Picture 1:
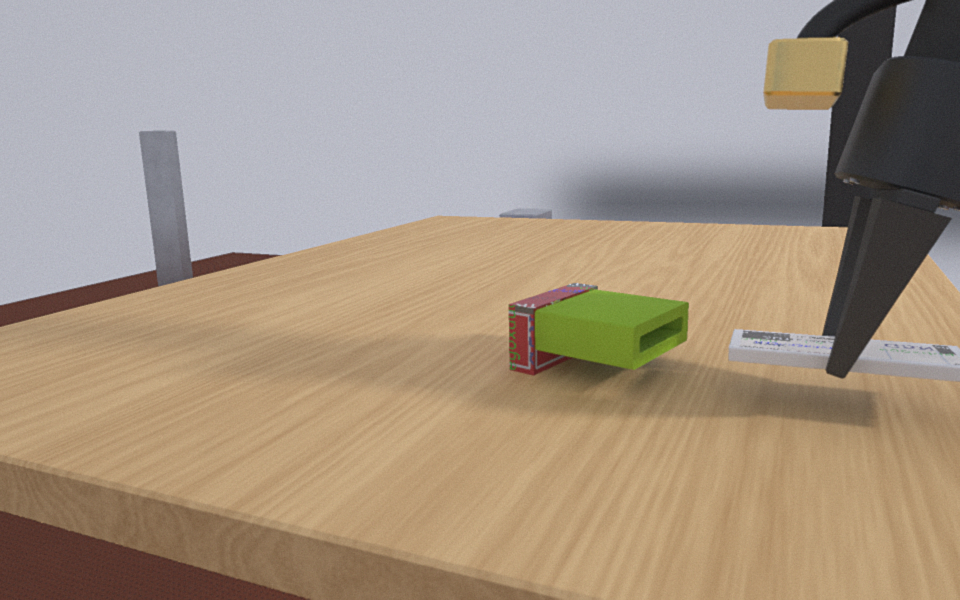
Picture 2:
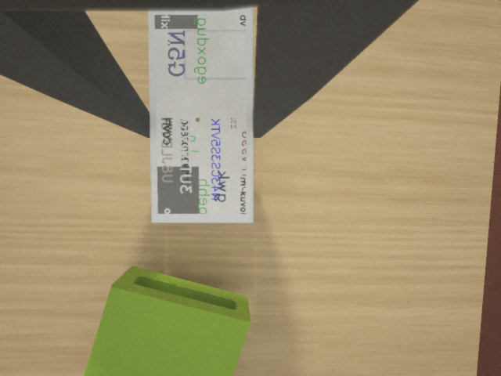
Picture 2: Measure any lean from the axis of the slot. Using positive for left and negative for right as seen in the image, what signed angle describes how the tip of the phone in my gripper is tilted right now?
-17.5°
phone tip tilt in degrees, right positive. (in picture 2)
17.5
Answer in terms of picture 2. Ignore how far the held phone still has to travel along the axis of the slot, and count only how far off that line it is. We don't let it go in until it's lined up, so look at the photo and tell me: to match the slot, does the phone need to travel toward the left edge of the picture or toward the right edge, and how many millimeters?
Toward the right edge, 2.8 mm
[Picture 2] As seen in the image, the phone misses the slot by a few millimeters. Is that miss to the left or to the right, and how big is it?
To the left, 2.8 mm
